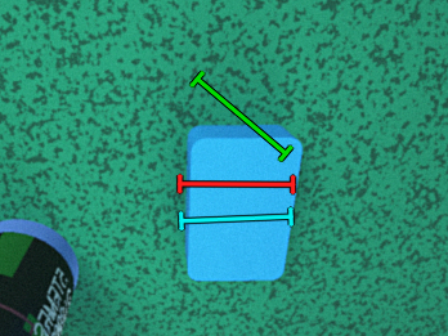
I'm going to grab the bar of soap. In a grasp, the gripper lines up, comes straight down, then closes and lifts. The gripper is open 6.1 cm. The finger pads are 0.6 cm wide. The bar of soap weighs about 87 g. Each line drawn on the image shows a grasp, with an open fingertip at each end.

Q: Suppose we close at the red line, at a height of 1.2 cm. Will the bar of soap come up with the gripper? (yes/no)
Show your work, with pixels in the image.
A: Open fingertips: [179, 183] and [292, 184]
Way in: clear.
The fingers overlap it by 1.2 cm from their tips.
Width at the pads: 5.3 cm
Once gripped, the pads press on it head-on.
Weight: about 87 g
Center of mass: [236, 205], 1.3 cm horizontally from the middle of where it's gripped
The pads can hold that.
Answer: yes
